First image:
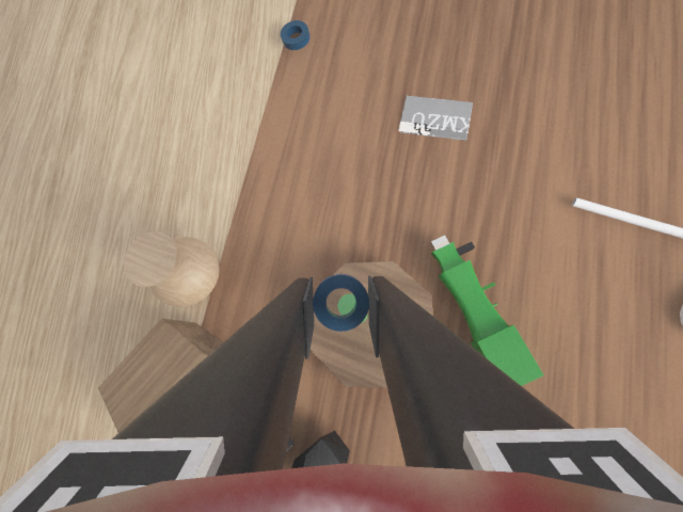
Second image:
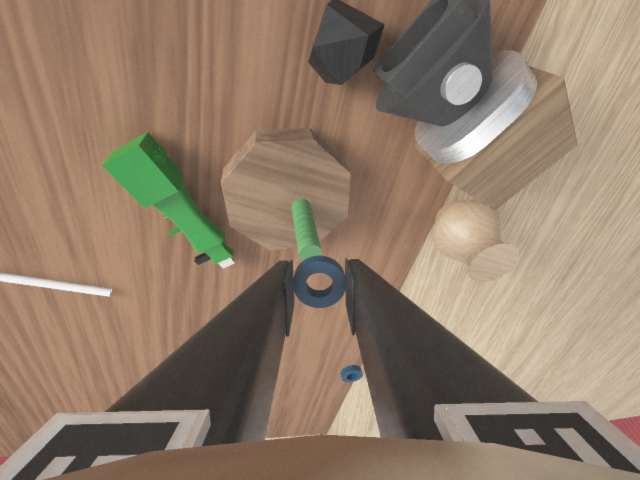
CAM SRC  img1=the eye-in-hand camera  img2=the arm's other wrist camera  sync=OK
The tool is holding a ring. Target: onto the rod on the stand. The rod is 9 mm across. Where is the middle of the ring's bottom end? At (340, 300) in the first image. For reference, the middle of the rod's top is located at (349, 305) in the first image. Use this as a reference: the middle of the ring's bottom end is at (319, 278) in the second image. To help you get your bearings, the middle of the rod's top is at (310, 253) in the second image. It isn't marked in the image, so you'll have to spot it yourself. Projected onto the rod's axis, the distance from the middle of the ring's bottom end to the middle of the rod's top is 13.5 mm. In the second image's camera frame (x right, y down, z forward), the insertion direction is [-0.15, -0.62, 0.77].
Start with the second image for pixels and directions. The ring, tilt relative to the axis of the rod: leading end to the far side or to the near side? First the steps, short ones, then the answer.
If it were straight, the ring would be seen about 46° from end-on
It's seen about 28° from end-on
Its back end leans 46 - 28 = 18° to the near side, so its leading end points to the far side
Answer: far side
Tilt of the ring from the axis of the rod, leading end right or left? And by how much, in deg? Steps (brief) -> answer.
Leading end at (319, 278)
10 mm back along its center line: (319, 292)
If it were straight, that would be at (323, 299)
The difference has a component of 3.2 px left
At about 3.02 px/mm, that's 3.2 / 3.02 = 1.1 mm
Its back end leans asin(1.1 / 10) = 6° that way, so its leading end points right
Answer: right, 6°
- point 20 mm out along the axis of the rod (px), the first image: (342, 298)
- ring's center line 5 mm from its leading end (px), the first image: (341, 303)
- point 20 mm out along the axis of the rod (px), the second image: (317, 291)
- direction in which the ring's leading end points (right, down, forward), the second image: [0.01, -0.37, 0.93]
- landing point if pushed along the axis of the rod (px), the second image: (314, 253)
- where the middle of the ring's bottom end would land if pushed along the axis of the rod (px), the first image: (345, 305)
